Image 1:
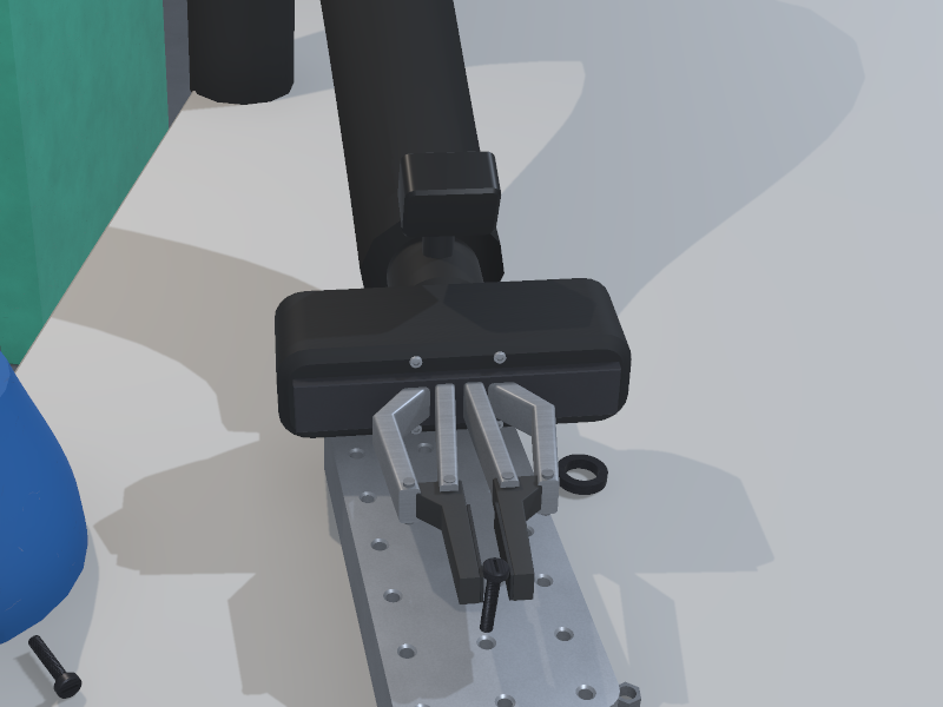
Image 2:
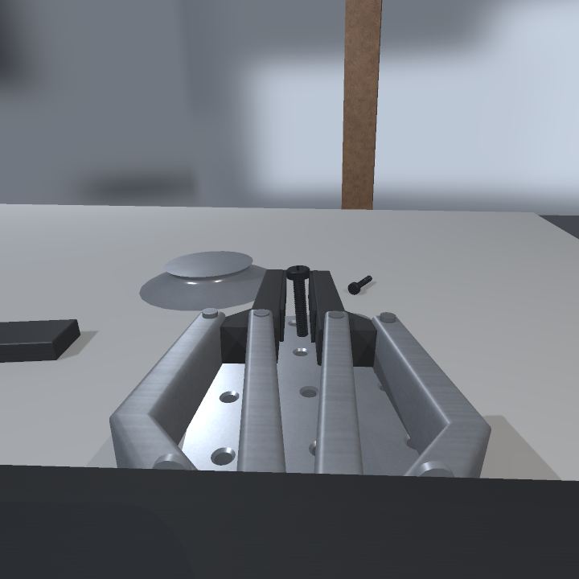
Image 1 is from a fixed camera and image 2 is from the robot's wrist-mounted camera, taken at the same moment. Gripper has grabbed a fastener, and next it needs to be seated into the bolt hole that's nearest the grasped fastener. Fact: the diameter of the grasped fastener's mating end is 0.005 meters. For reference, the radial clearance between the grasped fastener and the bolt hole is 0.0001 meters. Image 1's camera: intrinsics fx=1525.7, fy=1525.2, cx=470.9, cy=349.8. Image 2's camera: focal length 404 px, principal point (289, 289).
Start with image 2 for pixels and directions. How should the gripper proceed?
Swing the fastener's back end 3° right, pivoting on its bottom. Shift the fastener 0.001 m left and 0.001 m towards the camera. Then slide it straight in.
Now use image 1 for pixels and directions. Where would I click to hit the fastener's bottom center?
(486, 628)
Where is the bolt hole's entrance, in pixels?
(486, 642)
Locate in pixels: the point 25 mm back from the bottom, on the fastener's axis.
(494, 575)
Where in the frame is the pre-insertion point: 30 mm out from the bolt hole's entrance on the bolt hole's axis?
(492, 579)
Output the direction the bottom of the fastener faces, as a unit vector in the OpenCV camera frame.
[-0.11, 0.83, 0.55]
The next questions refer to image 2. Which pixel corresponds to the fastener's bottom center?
(302, 334)
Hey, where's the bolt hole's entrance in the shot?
(301, 352)
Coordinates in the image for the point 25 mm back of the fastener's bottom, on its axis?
(298, 279)
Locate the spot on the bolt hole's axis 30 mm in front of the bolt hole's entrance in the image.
(299, 286)
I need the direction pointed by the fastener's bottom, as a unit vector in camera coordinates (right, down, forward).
[0.07, 0.93, 0.35]
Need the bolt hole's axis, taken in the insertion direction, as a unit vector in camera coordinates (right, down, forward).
[0.03, 0.93, 0.36]
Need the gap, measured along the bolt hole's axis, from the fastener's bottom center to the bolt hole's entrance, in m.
0.008 m
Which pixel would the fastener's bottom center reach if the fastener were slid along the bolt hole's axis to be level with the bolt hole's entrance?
(302, 350)
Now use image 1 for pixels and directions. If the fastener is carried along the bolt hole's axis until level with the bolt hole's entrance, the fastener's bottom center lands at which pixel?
(484, 644)
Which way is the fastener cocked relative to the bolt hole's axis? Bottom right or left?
Left
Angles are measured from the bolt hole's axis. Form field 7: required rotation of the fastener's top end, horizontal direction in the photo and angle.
Left, 3°
